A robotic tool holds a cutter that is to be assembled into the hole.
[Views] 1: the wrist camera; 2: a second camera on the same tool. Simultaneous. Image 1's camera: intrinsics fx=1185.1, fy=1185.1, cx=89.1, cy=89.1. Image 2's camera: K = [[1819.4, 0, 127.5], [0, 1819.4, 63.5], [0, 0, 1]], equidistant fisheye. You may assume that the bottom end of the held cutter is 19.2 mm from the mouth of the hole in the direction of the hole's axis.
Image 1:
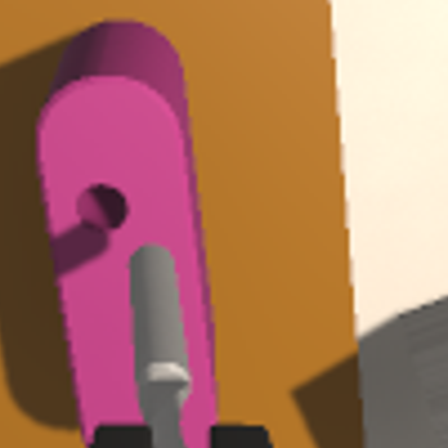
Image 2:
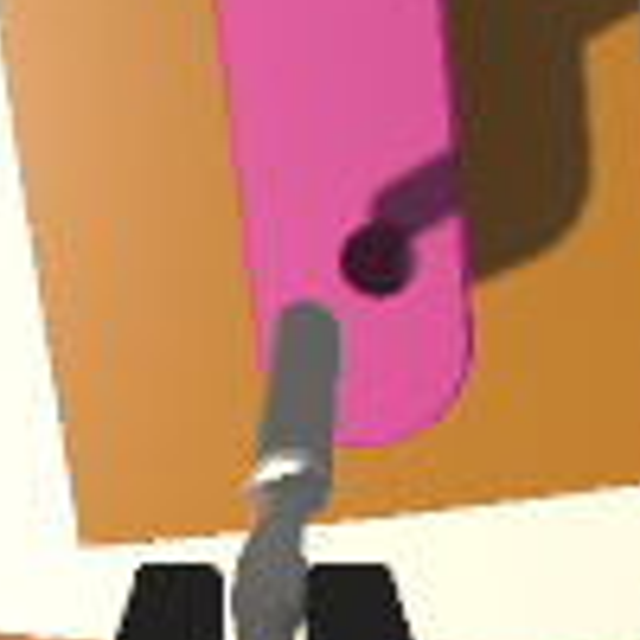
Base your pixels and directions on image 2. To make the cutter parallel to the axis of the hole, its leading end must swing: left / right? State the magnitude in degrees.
4.5° left
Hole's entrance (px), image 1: [101, 209]
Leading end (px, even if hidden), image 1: [151, 262]
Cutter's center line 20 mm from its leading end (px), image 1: [158, 331]
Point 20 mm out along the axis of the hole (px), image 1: [91, 264]
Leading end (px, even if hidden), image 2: [305, 330]
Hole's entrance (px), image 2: [379, 260]
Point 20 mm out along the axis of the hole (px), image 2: [396, 331]
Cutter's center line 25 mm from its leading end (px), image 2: [293, 443]
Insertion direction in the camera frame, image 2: [0.05, -0.24, 0.97]
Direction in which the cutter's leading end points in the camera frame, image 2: [0.13, -0.24, 0.96]
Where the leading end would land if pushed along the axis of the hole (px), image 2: [298, 262]
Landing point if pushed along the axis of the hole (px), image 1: [155, 209]
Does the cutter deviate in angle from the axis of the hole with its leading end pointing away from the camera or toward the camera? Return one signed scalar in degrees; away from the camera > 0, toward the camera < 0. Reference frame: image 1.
0.6
